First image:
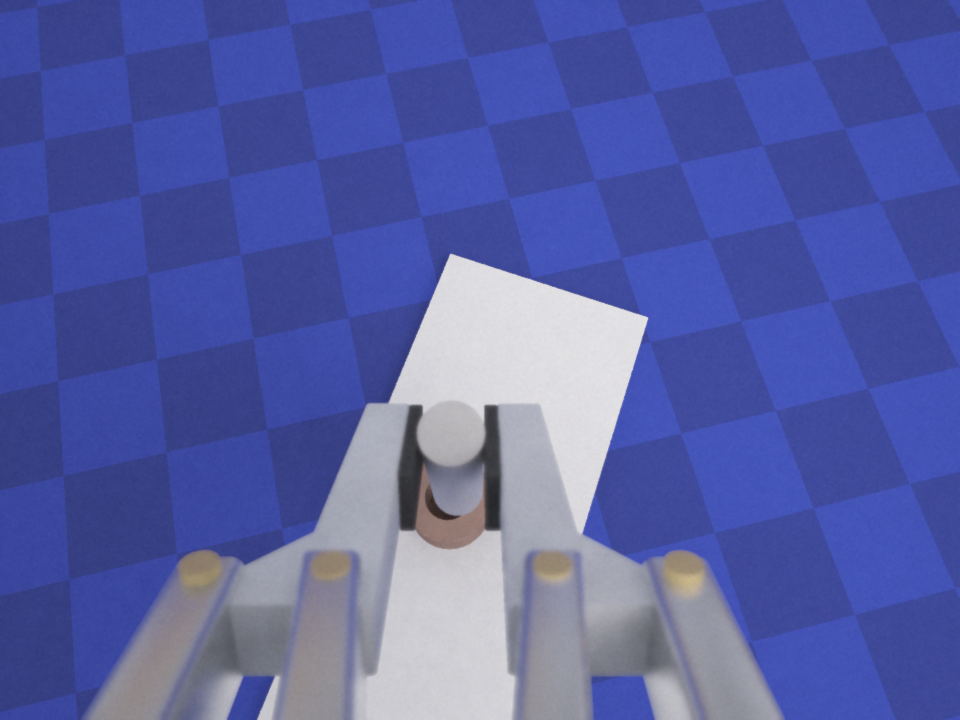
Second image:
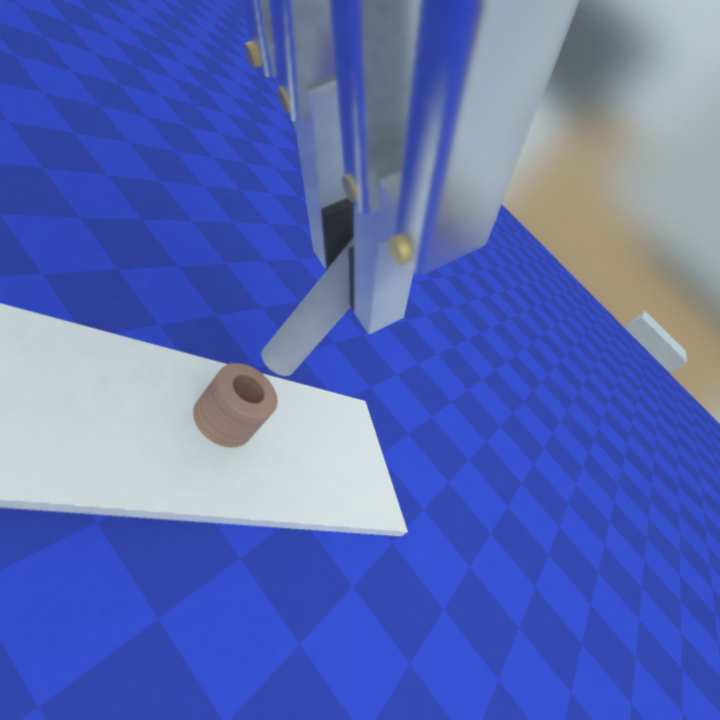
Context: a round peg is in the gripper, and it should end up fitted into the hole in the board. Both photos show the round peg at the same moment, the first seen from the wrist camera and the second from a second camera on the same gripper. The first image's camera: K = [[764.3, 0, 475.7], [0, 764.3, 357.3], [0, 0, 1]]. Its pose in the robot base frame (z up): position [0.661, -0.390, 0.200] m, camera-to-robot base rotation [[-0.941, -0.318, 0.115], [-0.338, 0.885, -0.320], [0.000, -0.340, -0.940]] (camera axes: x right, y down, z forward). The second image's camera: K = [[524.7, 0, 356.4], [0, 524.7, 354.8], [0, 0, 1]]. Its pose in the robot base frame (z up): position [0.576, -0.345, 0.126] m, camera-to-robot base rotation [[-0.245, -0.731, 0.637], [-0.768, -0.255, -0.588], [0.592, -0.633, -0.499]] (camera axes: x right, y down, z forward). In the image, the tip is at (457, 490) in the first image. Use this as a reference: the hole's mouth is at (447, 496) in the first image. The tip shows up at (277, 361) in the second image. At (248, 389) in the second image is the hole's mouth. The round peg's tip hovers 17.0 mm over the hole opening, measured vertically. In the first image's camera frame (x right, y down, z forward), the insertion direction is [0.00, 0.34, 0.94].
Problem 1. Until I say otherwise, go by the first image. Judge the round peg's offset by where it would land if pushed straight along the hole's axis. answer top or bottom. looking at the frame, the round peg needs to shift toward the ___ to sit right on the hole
top
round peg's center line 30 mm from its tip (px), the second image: (339, 287)
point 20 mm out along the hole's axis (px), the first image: (444, 480)
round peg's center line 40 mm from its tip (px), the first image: (452, 443)
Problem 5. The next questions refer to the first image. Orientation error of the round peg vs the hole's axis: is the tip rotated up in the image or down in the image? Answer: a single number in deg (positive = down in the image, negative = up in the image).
1
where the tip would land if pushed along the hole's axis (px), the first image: (459, 503)
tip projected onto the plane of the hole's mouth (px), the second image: (248, 396)
